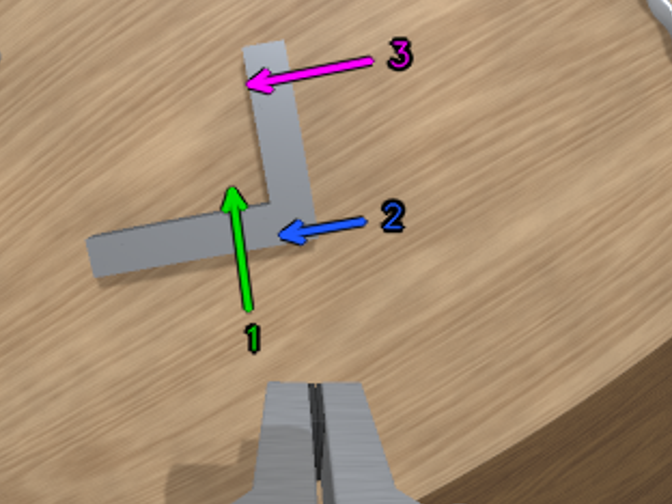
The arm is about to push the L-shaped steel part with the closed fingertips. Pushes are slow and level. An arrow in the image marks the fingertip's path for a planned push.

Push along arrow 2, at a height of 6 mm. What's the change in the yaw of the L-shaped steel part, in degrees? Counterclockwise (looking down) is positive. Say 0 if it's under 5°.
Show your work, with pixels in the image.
The push goes from (362, 221) to (283, 235).
In the image, it goes mostly left.
The center of mass is at (230, 190).
The push's line passes below the center of mass.
Pushing left, below the center of mass, turns it clockwise.
Answer: -18
